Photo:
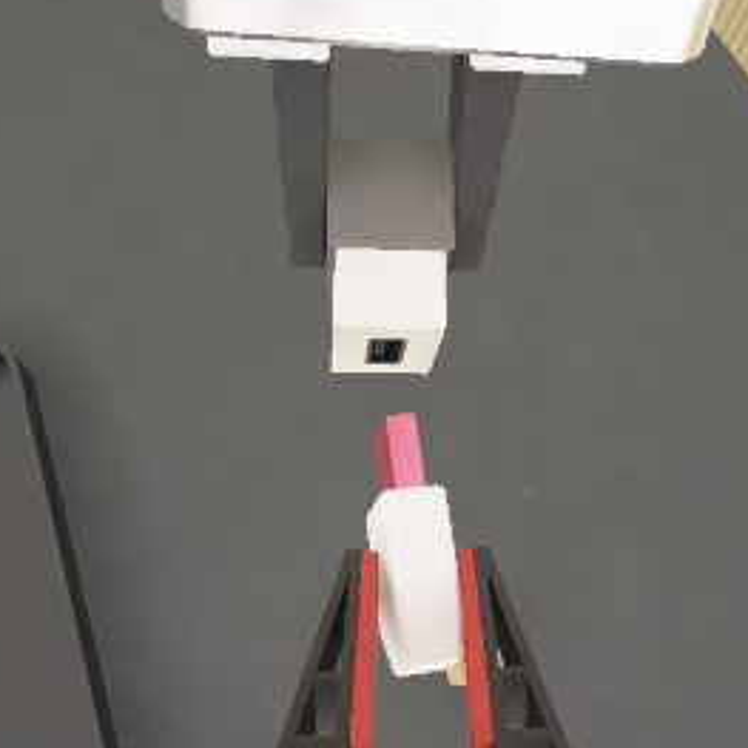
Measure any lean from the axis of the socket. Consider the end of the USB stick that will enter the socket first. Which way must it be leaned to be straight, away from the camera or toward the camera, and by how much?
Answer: Toward the camera, 4°

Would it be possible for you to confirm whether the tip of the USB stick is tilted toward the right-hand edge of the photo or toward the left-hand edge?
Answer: It is tilted toward the left-hand edge.

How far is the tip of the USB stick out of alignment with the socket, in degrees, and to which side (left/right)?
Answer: 7 degrees, left

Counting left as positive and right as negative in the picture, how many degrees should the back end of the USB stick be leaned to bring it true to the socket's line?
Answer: 7°

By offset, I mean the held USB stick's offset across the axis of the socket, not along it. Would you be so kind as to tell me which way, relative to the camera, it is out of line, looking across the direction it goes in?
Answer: Toward the camera

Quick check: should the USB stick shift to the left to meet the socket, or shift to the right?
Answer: It should shift to the left.
